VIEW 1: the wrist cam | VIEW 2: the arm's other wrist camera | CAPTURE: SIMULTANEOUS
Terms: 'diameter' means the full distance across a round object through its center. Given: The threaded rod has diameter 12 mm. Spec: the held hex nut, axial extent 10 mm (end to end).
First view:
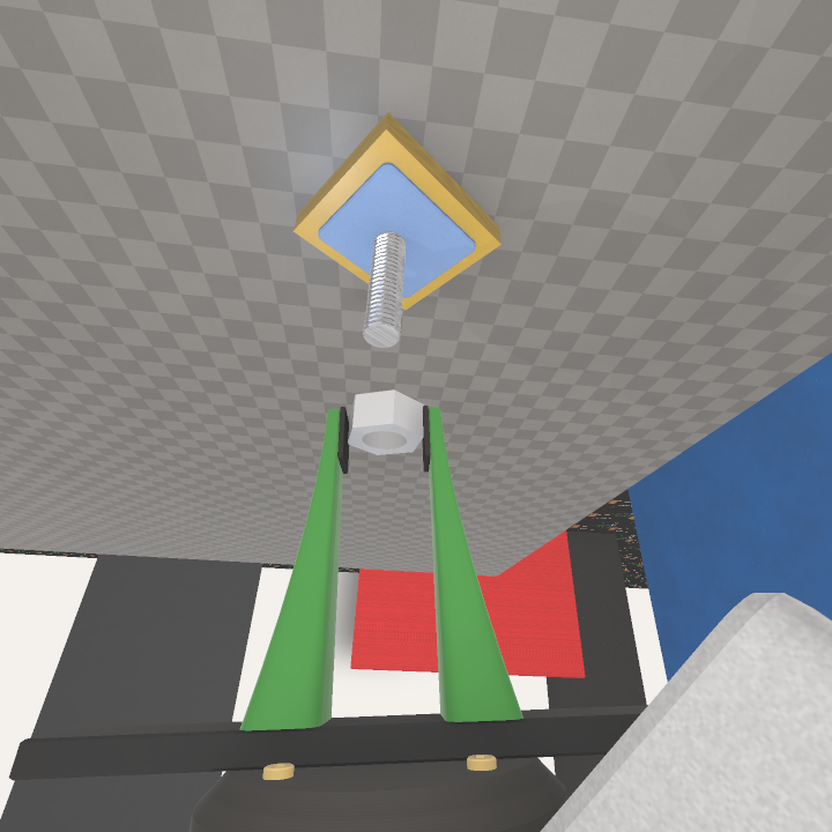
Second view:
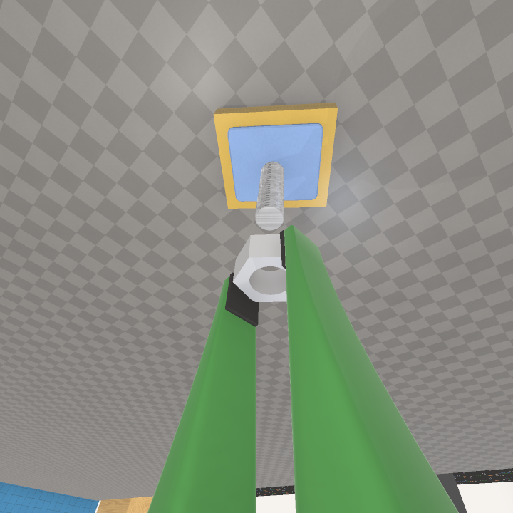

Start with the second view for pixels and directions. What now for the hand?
Tilt the held hex nut's rear end 2.2 deg left, pivoting on its leading end. Shift the held hex nut 1.1 mm left and 3.6 mm away from the camera. Then guide it straight on.
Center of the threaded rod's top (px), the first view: [381, 337]
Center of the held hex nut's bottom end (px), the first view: [386, 407]
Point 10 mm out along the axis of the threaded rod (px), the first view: [379, 362]
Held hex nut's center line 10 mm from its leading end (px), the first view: [384, 439]
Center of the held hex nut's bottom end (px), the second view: [270, 257]
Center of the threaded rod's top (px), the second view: [269, 219]
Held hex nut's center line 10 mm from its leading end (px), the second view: [270, 280]
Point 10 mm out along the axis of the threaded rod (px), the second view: [268, 234]
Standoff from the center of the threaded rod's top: 26.8 mm
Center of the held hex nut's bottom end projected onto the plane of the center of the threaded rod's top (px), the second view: [272, 211]
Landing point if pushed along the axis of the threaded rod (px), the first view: [392, 334]
